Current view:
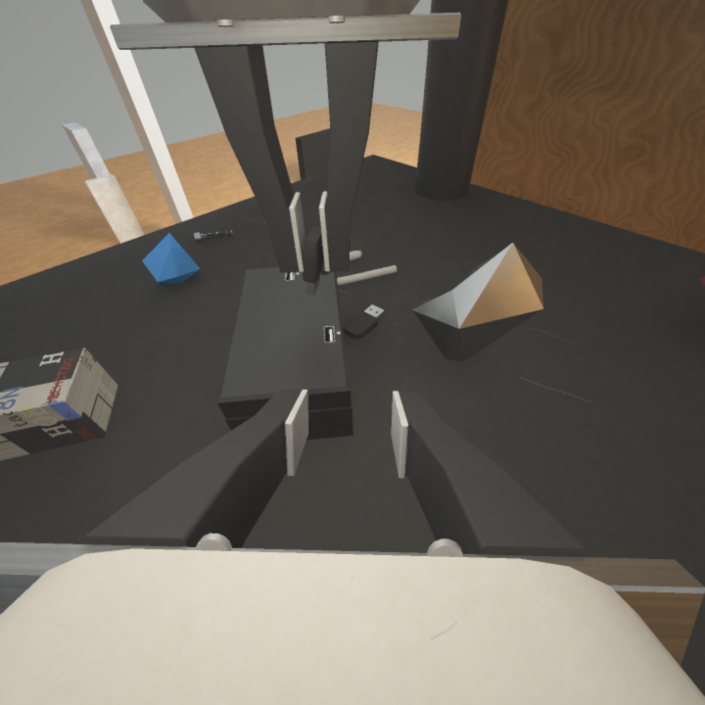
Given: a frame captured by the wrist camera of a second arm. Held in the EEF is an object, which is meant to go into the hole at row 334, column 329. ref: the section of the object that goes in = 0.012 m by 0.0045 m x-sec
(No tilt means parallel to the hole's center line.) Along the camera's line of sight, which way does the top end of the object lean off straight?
Toward the camera

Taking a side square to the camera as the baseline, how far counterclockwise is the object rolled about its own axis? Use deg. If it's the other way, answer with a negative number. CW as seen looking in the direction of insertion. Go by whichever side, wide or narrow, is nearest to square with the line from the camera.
-16

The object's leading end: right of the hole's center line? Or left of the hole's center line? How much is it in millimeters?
Left, 5.7 mm

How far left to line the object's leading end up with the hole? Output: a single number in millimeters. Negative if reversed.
-5.7

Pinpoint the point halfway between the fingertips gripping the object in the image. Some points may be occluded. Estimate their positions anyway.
(316, 262)

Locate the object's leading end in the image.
(313, 287)

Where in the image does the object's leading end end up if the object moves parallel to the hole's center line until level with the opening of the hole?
(316, 310)

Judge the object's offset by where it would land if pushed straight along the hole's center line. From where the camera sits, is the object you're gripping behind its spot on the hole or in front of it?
Behind

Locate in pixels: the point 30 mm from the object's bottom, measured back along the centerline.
(314, 243)

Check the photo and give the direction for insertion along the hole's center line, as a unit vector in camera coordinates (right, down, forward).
[0.02, 0.68, 0.74]

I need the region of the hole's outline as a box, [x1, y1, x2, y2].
[324, 326, 334, 342]

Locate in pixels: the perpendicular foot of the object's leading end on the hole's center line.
(326, 311)

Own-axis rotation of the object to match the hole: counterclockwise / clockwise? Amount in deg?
Counterclockwise, 19°

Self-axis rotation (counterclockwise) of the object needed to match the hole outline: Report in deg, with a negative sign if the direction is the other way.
19

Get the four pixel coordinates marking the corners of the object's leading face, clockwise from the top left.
(312, 279), (320, 281), (314, 296), (306, 294)

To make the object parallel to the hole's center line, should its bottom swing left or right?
Right

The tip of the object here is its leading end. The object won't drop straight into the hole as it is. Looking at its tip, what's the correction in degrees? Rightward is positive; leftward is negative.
+7°

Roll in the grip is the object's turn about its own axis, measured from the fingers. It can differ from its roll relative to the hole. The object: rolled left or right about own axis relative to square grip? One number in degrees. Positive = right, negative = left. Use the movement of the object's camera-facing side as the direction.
-13

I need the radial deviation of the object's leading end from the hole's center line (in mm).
22.4 mm
